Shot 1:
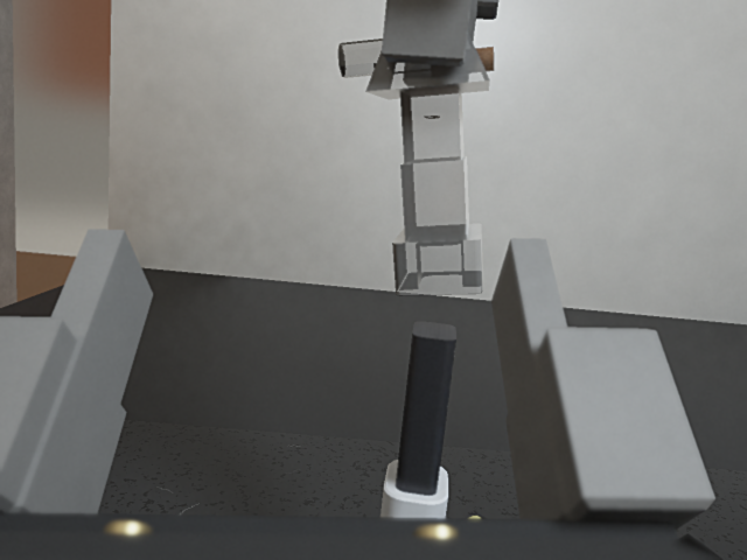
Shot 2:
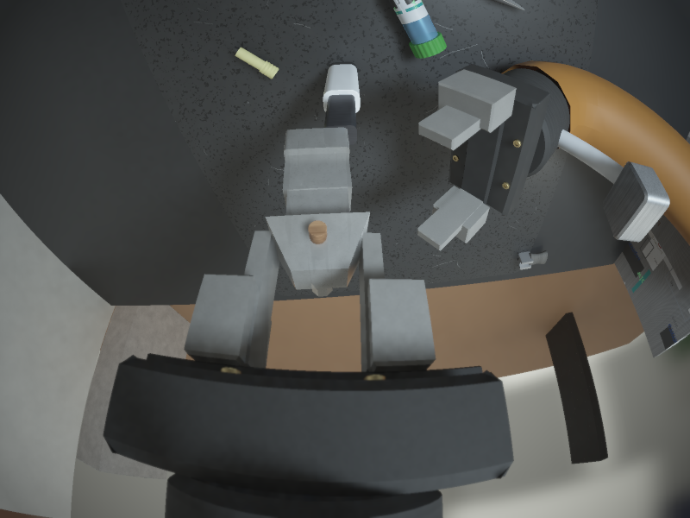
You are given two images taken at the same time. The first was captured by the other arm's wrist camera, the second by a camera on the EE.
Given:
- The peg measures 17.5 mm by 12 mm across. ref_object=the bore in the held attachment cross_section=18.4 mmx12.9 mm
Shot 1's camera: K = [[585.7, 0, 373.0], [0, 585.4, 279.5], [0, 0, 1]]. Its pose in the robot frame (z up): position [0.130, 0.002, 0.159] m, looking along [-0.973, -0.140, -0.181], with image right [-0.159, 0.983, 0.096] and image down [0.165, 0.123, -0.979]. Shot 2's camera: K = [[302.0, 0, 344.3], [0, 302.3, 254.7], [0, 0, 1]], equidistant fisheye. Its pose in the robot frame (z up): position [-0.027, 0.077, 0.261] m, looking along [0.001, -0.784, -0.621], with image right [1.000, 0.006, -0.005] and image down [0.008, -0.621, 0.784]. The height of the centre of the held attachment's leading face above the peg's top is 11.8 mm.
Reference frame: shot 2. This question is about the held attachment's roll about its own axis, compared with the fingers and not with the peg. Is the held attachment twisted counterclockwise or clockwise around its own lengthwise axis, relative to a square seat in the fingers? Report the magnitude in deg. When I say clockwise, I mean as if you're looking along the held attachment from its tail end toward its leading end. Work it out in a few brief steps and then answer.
Across its leading end, its midline runs from (287, 148) to (346, 145)
Square in the fingers, that would run from (287, 148) to (346, 145)
So it's rolled about 0°
Answer: 0°
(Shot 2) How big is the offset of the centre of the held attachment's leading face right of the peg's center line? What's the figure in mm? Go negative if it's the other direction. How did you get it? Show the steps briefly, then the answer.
Leading end at (317, 146), peg at (340, 135)
Gap along the axis ≈ 11.8 mm
Pushed straight on, it lands at (318, 135)
Its miss has a component of 21.5 px left
Scale that way ≈ 1.89 px/mm
Offset = 21.5 / 1.89 = 11.4 mm
Answer: -11.4
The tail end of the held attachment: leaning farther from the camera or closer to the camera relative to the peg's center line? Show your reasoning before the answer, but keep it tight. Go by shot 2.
If it were straight, the held attachment would be seen about 31° from end-on
It's seen about 40° from end-on
Its tail end leans 40 - 31 = 9° farther from the camera, so its leading end points closer to the camera
Answer: Farther
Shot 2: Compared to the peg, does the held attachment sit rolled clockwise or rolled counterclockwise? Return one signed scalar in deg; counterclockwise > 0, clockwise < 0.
-4
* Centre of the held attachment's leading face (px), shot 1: (441, 282)
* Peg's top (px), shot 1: (434, 330)
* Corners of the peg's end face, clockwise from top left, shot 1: (414, 320), (455, 325), (456, 341), (411, 335)
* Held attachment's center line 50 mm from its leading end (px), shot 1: (433, 106)
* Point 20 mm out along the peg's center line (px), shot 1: (443, 260)
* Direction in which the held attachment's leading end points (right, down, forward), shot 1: [0.07, 0.97, 0.23]
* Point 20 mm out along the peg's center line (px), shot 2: (339, 155)
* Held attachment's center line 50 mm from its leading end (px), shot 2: (318, 228)
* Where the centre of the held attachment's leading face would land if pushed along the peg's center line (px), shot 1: (437, 320)
